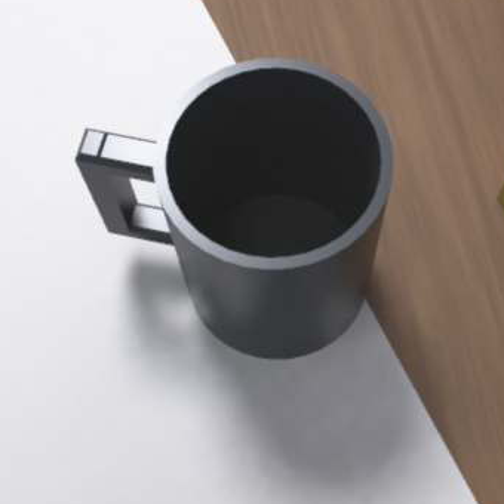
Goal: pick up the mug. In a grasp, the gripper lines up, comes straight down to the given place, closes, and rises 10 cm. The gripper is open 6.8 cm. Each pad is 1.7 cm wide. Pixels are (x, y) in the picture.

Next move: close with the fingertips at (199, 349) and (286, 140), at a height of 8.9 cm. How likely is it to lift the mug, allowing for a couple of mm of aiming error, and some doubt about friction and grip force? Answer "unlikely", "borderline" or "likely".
unlikely
